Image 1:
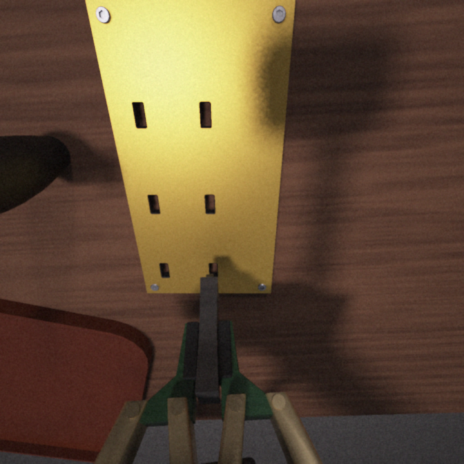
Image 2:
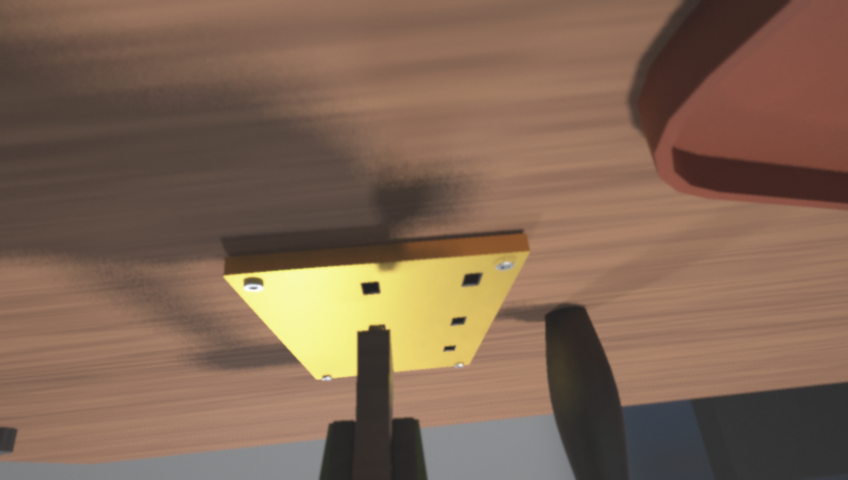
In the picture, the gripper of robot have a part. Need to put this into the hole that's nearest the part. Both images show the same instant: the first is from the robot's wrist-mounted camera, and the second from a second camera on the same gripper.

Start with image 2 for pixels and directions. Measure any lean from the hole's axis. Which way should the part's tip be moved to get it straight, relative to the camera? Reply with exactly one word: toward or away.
toward
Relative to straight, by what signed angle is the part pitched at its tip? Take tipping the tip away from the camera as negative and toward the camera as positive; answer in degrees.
-18°
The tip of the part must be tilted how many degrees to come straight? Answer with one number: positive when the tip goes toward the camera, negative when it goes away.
+18°
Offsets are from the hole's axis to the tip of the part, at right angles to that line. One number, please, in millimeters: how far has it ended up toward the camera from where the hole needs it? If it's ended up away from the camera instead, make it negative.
-3.6 mm
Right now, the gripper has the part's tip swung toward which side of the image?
Right
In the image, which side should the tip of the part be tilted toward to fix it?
Left
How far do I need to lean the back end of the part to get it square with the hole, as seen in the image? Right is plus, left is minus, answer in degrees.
4°
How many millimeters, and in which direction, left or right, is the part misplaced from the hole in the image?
0.8 mm, right
